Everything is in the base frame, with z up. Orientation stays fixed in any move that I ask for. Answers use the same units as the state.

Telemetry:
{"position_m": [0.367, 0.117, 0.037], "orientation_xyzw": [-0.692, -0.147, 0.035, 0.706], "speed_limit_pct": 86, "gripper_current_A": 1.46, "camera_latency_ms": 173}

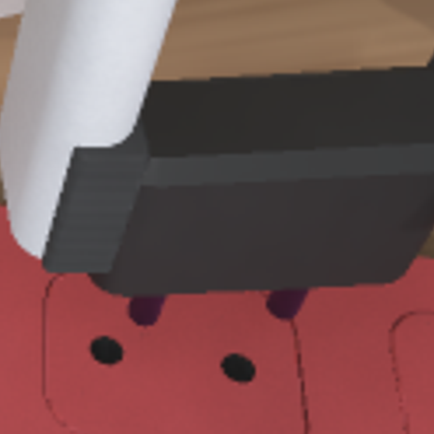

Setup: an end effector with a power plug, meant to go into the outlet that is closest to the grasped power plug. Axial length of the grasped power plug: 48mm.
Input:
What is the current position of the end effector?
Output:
[0.367, 0.117, 0.037]
